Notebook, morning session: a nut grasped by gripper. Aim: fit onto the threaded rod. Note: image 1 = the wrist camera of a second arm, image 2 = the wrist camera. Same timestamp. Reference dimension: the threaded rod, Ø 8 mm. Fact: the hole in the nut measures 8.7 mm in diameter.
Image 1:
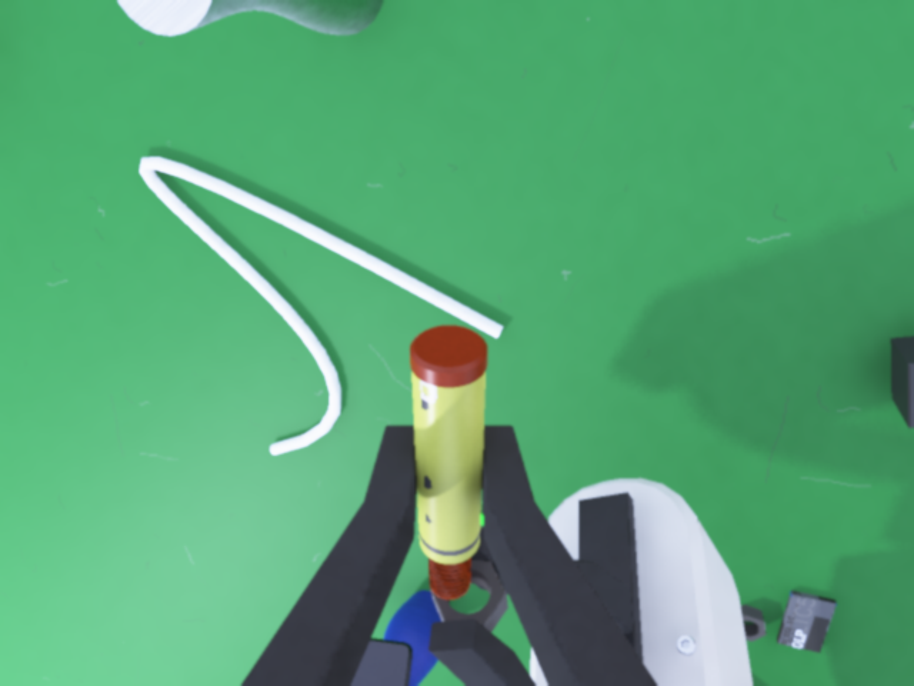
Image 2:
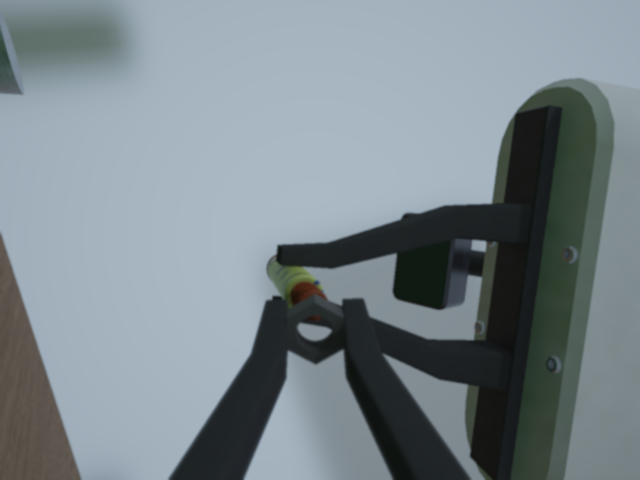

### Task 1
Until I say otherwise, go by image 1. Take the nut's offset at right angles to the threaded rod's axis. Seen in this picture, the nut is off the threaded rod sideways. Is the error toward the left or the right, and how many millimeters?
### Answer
Toward the right, 3.4 mm
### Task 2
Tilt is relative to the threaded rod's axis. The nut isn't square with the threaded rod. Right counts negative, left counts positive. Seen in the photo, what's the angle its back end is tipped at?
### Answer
-6°
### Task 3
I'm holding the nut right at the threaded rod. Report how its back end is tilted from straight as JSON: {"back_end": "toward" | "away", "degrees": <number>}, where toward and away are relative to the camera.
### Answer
{"back_end": "away", "degrees": 11}
